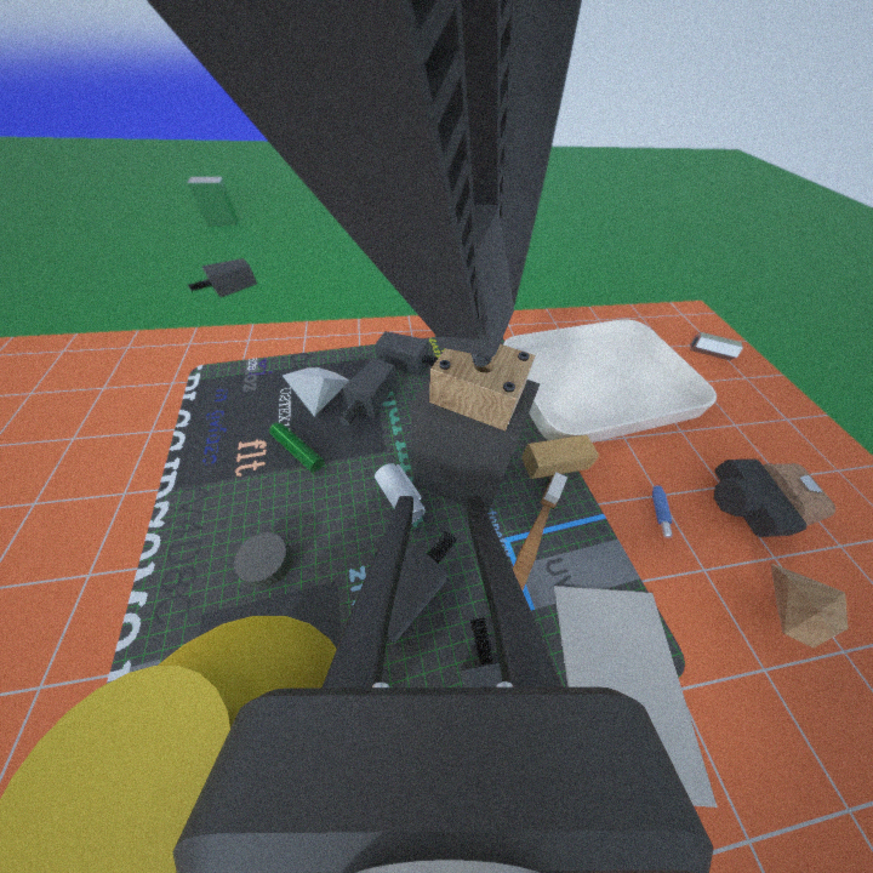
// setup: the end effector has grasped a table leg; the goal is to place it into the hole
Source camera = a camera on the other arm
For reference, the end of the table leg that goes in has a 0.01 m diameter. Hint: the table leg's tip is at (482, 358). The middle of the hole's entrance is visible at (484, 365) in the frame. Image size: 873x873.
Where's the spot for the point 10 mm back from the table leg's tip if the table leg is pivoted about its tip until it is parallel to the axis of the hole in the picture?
(485, 342)
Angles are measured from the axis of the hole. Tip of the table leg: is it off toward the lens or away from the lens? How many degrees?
Away from the lens, 15°
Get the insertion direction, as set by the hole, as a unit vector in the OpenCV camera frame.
[-0.05, 0.59, 0.81]
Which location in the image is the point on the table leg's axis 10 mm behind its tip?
(479, 346)
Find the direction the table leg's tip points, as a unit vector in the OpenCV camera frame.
[0.25, 0.39, 0.89]
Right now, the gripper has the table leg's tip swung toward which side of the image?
Right
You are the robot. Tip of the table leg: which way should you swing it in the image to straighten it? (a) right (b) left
b
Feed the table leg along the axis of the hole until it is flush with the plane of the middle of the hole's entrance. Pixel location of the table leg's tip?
(481, 365)
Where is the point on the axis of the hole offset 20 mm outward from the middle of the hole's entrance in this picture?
(490, 333)
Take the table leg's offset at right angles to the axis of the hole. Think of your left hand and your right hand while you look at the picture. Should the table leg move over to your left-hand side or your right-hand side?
It should move over to the right-hand side.
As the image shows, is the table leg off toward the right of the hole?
No
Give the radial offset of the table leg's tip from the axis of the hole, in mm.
1.5
